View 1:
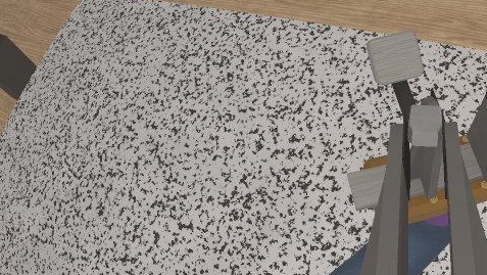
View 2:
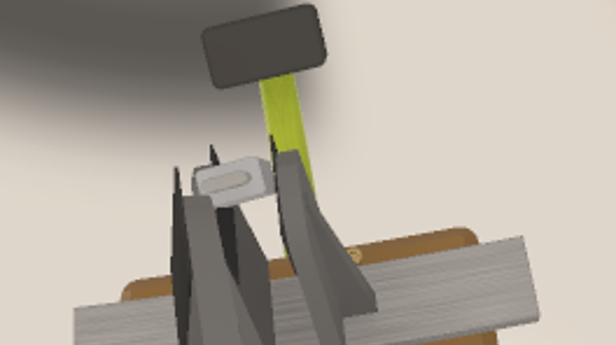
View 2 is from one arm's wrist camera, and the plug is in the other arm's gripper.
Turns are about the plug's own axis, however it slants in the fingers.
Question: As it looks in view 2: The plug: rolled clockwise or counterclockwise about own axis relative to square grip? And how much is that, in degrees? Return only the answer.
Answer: counterclockwise, 5.5 deg

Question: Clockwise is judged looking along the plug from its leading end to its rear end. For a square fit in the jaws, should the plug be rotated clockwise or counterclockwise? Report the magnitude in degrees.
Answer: clockwise, 5.5 deg
